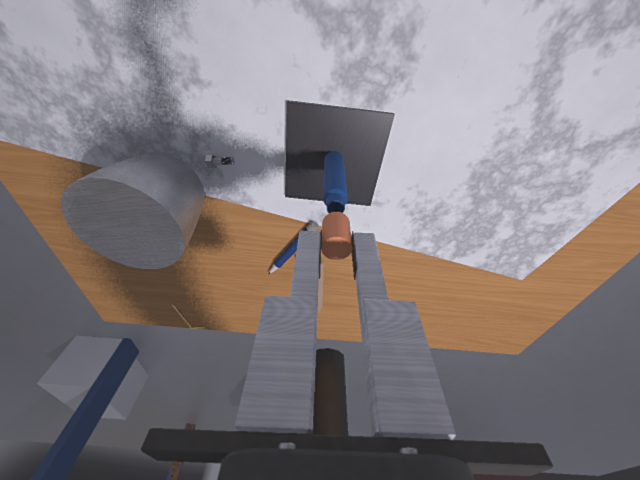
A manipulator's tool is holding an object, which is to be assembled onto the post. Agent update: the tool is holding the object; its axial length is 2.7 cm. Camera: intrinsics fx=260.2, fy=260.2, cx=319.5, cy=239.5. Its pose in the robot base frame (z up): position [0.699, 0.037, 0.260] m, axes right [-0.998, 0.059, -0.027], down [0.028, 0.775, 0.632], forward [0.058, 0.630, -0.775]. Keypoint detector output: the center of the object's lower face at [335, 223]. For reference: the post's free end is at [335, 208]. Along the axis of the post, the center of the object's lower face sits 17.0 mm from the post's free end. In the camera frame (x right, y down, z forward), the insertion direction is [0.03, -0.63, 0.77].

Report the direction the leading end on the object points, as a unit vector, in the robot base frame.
[0.00, -0.01, -1.00]
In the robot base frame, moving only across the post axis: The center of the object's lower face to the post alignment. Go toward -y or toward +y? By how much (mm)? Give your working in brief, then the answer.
Move to the right ≈ 0.2 mm, along [-1.00, -0.01, 0.00]
Move further from the camera ≈ -1.3 mm, along [-0.01, 1.00, 0.00]
y: 0.2 × -0.01 + -1.3 × 1.0 = -1.3 mm
=> -y, 1.3 mm
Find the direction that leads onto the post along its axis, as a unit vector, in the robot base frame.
[0.00, 0.00, -1.00]
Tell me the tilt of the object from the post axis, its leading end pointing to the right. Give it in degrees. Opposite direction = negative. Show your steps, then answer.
Leading end at [335, 223]
20 mm back along its center line: [336, 241]
If it were straight, that would be at [336, 241]
The difference has a component of 0.0 px to the left
At about 1.58 px/mm, that's 0.0 / 1.58 = 0.0 mm
Its back end leans asin(0.0 / 20) = 0° that way
=> 0
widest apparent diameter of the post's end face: 19 px
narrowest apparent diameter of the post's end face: 16 px
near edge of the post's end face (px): [335, 200]
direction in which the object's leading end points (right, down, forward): [0.03, -0.64, 0.77]
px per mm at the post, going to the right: 1.4
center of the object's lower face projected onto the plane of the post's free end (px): [335, 209]
